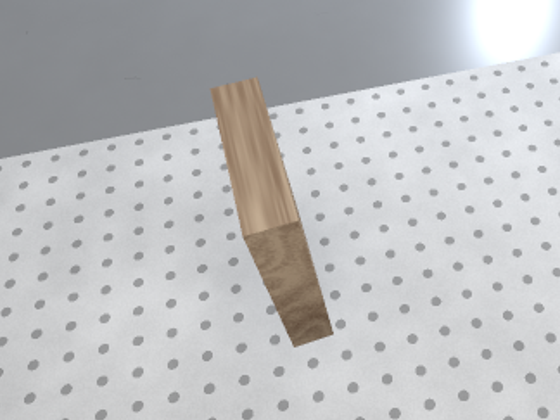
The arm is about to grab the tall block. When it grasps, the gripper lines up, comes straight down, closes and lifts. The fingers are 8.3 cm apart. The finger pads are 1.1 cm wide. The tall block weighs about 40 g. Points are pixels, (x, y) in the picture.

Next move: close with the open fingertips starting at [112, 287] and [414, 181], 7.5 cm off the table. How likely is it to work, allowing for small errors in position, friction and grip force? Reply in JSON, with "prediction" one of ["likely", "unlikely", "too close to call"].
{"prediction": "too close to call"}
